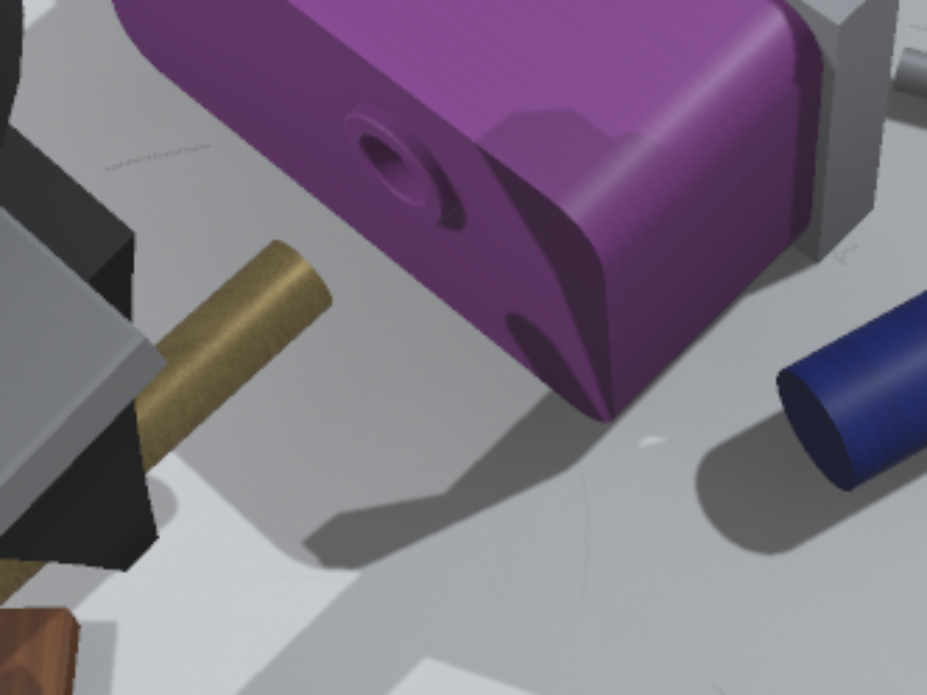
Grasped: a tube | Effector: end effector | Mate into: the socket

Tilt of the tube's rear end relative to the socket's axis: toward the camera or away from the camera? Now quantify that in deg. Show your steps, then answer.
Tip at (302, 273)
20 mm back along its center line: (176, 386)
If it were straight, that would be at (176, 386)
The difference has a component of 0.0 px toward the camera
At about 1.67 px/mm, that's 0.0 / 1.67 = 0.0 mm
Its rear end leans asin(0.0 / 20) = 0° that way
Answer: 0°
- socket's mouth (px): (392, 170)
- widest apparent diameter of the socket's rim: 86 px
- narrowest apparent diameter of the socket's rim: 28 px
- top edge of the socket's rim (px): (363, 138)
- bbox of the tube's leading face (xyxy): [271, 239, 332, 306]
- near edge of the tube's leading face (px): (310, 265)
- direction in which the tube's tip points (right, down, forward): [0.71, -0.64, 0.31]
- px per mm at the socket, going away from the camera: 2.7
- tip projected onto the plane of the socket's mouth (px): (407, 178)
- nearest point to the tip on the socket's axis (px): (287, 264)
